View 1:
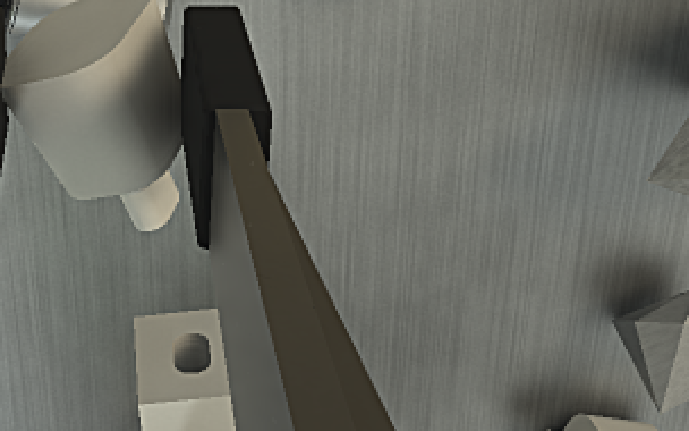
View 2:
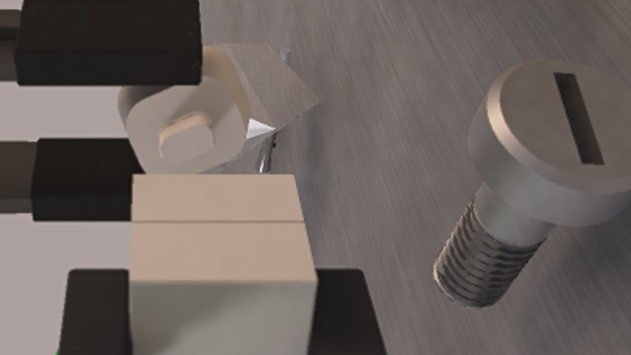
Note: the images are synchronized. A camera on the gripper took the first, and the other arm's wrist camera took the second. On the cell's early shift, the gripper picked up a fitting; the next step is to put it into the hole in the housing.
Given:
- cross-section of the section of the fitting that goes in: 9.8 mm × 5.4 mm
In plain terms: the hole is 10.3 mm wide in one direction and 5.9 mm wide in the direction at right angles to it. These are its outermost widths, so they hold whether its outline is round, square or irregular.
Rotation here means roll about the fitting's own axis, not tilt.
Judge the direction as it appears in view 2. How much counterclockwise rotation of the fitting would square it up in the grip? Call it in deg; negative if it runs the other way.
-24
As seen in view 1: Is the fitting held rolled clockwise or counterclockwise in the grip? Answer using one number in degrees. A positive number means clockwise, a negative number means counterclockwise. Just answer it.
24
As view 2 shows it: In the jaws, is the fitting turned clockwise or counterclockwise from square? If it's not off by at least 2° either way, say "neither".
Counterclockwise
